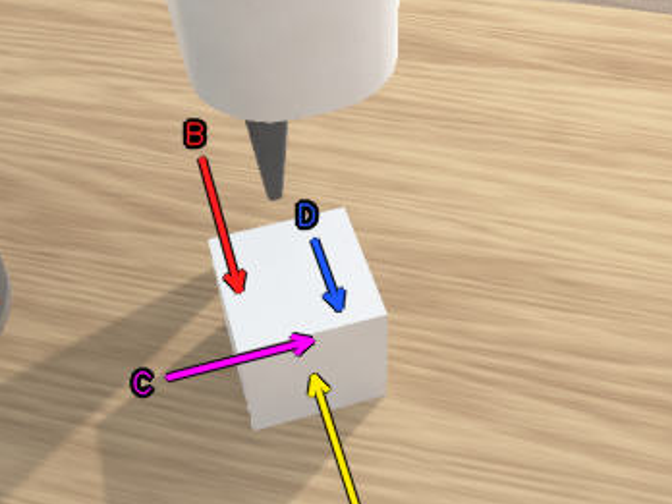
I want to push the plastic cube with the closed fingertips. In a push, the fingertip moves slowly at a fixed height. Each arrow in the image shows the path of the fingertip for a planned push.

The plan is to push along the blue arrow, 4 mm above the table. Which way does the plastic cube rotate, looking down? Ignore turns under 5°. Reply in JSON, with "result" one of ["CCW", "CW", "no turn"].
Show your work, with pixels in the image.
The push goes from (314, 241) to (339, 307).
In the image, it goes mostly down.
The center of mass is at (299, 318). Projected to the push's height, it's at (302, 350).
The push's line passes right of the center of mass.
Pushing down, right of the center of mass, turns it clockwise.
Answer: {"result": "CW"}
